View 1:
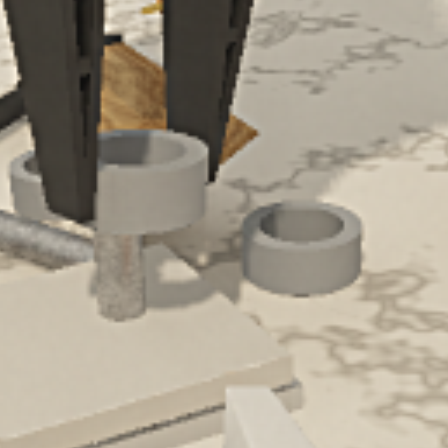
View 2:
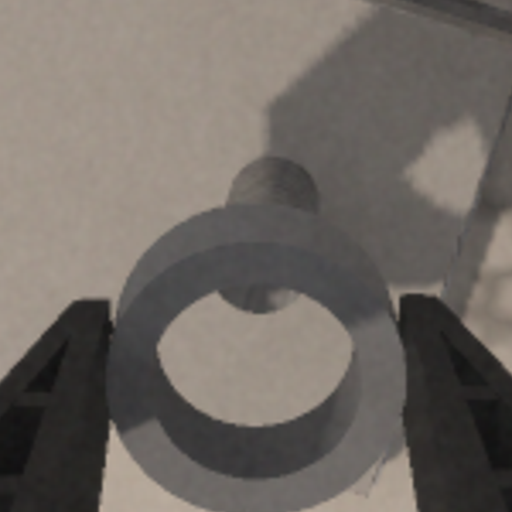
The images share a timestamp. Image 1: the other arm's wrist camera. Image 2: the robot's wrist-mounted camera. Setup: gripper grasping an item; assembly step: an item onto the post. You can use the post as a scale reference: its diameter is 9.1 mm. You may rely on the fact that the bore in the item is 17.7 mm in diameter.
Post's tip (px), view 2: (259, 266)
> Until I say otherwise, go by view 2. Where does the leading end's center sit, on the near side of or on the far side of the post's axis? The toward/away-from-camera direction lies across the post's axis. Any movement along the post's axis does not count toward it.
Far side
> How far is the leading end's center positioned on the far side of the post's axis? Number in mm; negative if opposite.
+5.5
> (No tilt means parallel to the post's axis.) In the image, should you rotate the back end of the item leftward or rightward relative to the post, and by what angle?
Leftward, 5°
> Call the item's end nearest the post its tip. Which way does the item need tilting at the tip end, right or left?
Right
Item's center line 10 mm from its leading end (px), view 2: (255, 380)
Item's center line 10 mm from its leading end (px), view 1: (134, 154)
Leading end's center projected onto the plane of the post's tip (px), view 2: (257, 323)
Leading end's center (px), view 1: (134, 209)
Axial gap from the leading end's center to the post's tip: 2.9 mm
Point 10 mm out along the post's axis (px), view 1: (112, 163)
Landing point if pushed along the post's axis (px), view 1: (135, 224)
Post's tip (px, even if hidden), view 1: (116, 215)
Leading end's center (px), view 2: (255, 336)
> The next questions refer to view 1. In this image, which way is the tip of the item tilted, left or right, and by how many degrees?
Left, 4 degrees
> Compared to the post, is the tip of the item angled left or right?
Left.
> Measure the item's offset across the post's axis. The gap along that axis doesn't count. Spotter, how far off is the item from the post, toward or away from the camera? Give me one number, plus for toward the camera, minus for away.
+4.4 mm
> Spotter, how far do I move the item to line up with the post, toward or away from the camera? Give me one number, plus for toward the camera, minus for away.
-4.4 mm
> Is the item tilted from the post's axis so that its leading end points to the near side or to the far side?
Near side
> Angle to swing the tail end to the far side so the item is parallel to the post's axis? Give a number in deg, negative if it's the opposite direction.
-3
